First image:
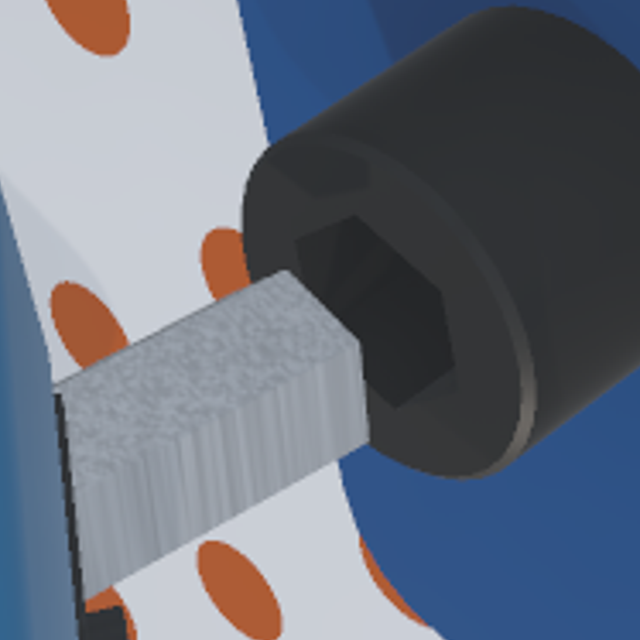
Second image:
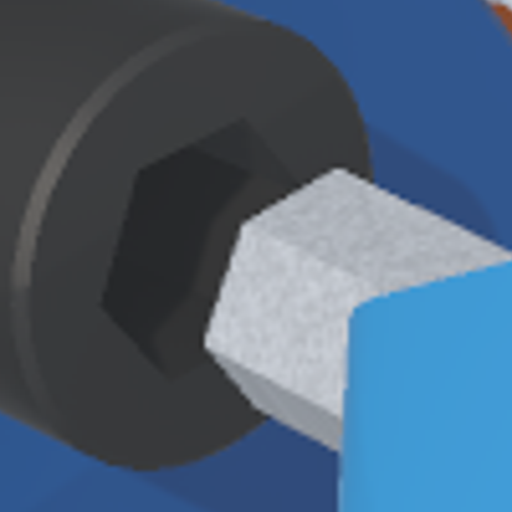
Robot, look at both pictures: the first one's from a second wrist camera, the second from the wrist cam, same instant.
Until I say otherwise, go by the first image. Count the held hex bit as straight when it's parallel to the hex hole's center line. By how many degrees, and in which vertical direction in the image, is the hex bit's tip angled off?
6° down
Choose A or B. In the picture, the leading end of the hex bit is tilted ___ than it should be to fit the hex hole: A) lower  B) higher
A
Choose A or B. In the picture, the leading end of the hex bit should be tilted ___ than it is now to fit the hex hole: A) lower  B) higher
B
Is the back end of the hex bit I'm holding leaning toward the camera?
Yes.
